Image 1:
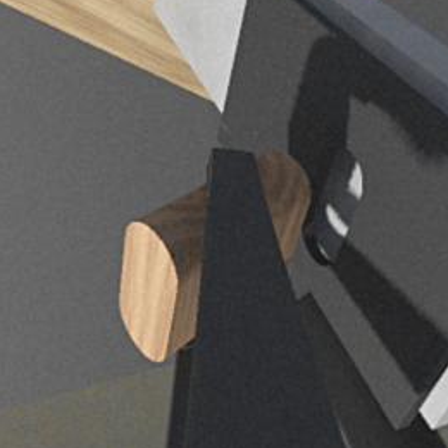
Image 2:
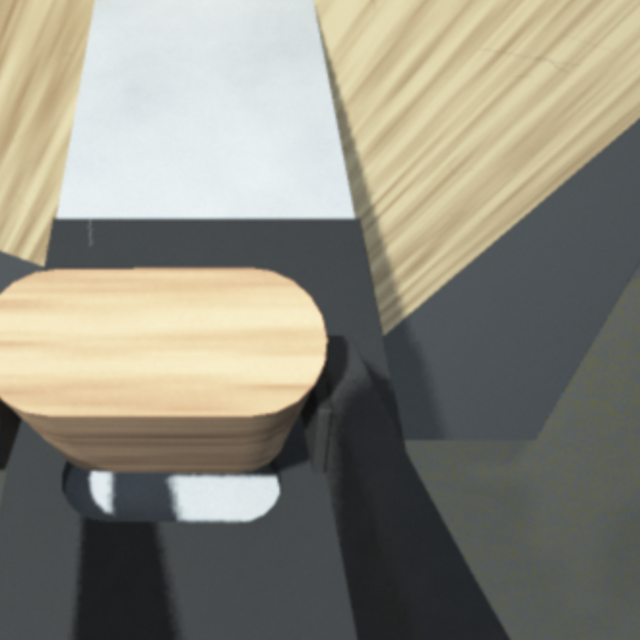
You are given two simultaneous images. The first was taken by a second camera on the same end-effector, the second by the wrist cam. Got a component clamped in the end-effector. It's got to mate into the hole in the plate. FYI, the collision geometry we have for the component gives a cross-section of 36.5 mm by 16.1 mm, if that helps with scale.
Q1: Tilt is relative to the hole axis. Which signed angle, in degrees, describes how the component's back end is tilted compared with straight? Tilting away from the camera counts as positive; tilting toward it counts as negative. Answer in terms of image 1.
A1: -13.8°

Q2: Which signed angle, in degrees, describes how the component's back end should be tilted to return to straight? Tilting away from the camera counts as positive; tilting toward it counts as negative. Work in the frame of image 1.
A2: +13.8°

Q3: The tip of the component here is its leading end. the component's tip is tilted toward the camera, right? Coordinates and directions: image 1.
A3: no

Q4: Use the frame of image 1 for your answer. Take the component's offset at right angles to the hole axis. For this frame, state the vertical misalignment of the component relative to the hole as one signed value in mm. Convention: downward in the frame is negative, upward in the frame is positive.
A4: +0.8 mm

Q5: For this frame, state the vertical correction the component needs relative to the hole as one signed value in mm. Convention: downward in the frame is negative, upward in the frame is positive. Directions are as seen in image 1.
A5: -0.8 mm

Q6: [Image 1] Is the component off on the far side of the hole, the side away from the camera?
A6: Yes

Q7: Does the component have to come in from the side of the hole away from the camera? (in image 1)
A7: Yes

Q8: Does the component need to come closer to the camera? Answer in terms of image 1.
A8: Yes.

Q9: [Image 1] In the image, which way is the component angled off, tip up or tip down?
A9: Tip up

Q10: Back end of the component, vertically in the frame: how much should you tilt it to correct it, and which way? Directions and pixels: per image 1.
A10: 17.0°, up

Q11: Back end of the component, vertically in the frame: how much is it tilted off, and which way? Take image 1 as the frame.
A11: 17.0°, down
